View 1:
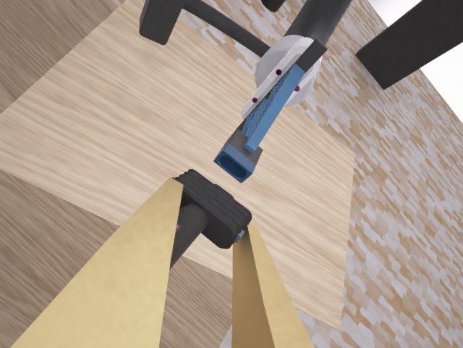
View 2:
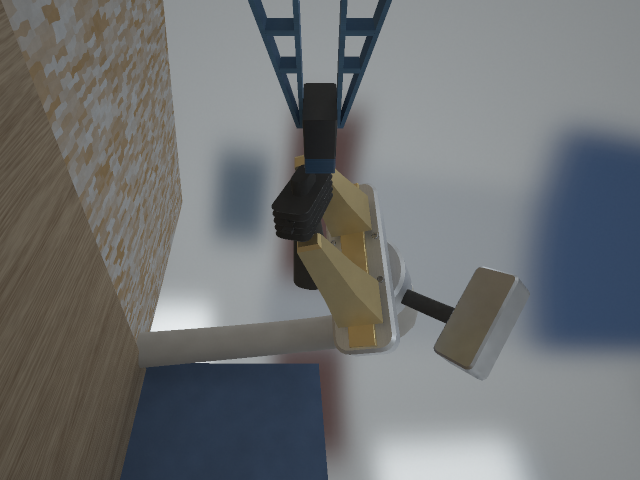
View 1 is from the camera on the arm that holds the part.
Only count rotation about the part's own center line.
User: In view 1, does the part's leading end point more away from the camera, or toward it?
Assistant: away
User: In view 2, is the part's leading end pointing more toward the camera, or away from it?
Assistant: toward
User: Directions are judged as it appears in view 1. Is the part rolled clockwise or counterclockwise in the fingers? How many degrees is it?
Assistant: 19.3° counterclockwise
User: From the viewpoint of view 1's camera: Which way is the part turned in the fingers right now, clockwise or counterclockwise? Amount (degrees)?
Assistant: 19.3° counterclockwise
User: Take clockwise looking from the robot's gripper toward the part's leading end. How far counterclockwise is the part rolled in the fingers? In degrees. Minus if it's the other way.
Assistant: 19.3
